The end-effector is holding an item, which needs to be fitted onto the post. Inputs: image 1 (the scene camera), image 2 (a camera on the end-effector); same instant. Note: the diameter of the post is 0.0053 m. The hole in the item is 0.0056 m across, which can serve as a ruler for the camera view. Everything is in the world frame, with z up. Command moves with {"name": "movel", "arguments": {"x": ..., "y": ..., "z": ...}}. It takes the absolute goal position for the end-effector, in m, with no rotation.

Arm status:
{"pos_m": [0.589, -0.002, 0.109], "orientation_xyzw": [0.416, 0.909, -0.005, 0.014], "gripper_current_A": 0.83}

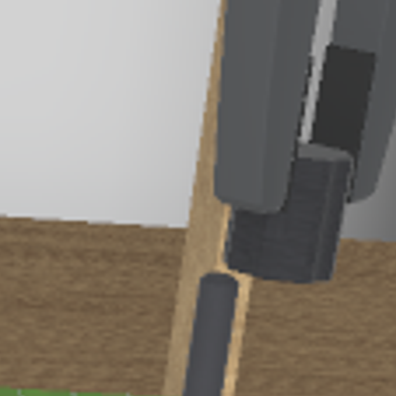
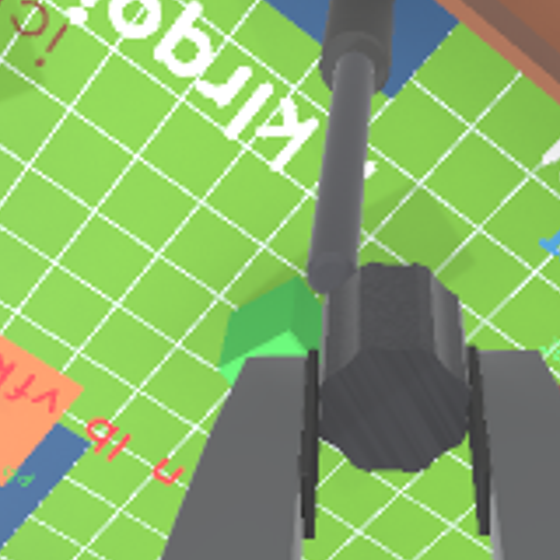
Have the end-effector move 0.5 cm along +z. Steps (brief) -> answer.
Now at [0.589, -0.002, 0.109]
Move by [0.000, 0.000, 0.005]
x: 0.589 + 0.000 = 0.589
y: -0.002 + 0.000 = -0.002
z: 0.109 + 0.005 = 0.114
So: {"name": "movel", "arguments": {"x": 0.589, "y": -0.002, "z": 0.114}}
